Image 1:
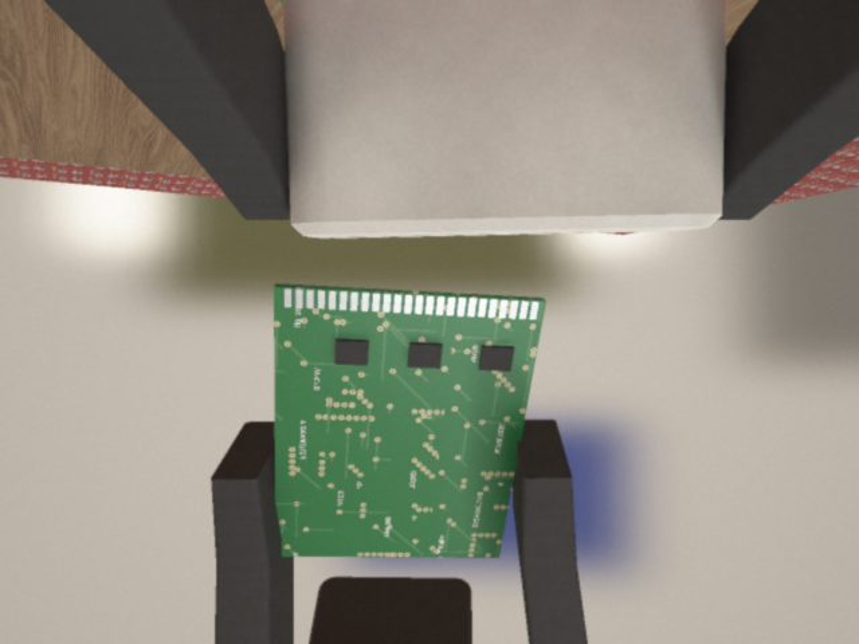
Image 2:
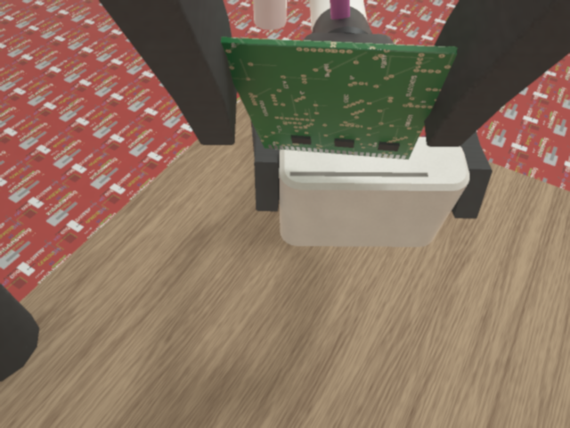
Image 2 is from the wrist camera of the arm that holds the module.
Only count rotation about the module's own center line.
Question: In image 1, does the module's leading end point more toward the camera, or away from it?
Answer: toward
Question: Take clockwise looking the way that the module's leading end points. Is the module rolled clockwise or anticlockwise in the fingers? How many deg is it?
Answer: 7.0° clockwise
